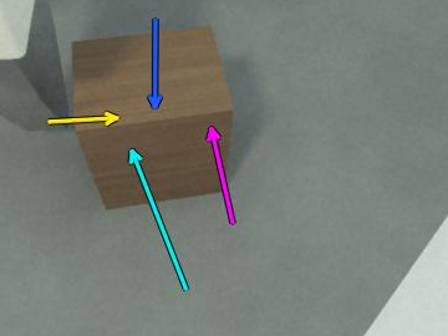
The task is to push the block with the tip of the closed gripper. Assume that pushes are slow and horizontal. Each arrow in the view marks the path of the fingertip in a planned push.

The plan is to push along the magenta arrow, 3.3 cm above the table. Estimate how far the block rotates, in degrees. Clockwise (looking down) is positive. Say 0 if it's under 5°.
-37
